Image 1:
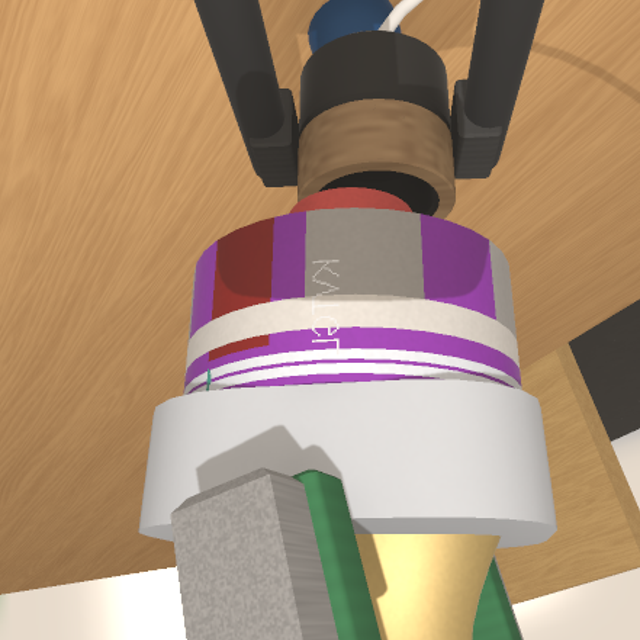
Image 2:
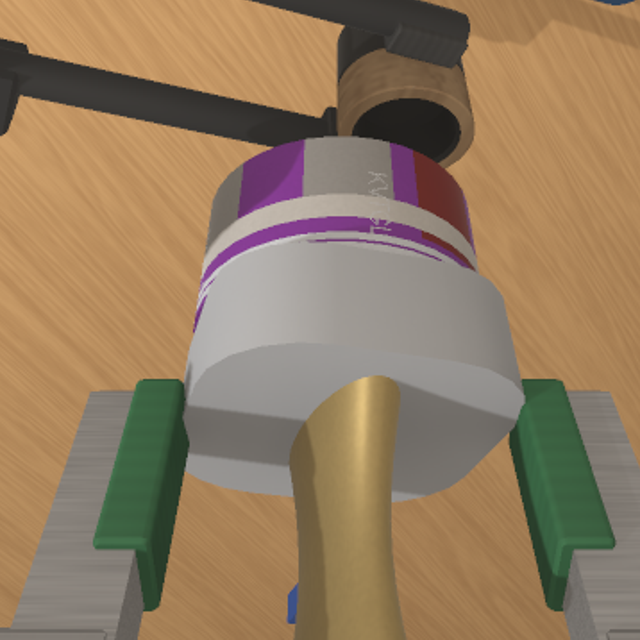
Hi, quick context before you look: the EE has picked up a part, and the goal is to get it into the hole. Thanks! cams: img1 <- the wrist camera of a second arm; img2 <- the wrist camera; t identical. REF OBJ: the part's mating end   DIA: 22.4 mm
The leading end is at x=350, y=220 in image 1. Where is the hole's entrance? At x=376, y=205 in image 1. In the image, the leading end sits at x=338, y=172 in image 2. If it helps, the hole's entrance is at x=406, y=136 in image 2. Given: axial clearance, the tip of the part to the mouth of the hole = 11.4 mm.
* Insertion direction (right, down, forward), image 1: [0.00, -0.92, 0.40]

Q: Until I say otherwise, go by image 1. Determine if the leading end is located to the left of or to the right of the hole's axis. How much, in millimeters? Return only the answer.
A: Left, 4.7 mm

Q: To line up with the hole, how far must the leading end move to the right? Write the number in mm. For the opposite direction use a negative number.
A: 4.7
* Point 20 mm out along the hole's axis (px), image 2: x=413, y=211
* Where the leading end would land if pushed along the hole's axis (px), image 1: x=350, y=163

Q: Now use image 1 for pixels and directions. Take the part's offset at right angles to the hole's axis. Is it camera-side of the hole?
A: Yes.

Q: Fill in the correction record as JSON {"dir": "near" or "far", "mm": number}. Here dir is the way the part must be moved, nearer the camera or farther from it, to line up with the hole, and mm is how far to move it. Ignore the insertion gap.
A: {"dir": "far", "mm": 14.5}
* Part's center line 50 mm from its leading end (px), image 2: x=341, y=422
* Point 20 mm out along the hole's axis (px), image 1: x=378, y=299
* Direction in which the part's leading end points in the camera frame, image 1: [0.00, -0.92, 0.40]
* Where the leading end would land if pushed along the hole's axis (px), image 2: x=338, y=131

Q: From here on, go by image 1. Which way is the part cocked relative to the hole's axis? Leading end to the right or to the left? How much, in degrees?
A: 0°
